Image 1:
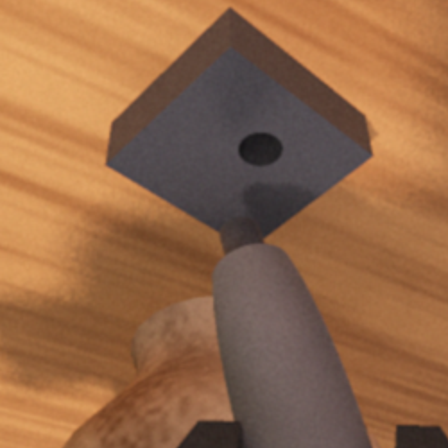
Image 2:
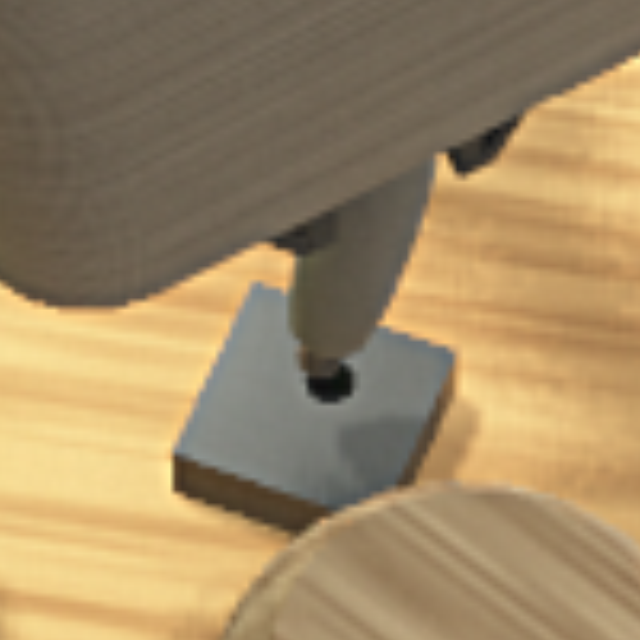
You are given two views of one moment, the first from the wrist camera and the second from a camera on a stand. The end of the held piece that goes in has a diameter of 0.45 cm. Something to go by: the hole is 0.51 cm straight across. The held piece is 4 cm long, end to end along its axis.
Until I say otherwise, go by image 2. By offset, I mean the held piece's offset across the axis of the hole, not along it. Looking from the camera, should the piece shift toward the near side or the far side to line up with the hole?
Far side
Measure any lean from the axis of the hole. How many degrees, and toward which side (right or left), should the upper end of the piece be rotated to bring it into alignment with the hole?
10° to the left
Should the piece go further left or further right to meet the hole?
right
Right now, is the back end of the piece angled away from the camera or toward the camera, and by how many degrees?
Away from the camera, 5 degrees
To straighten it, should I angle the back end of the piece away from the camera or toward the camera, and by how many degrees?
Toward the camera, 5 degrees
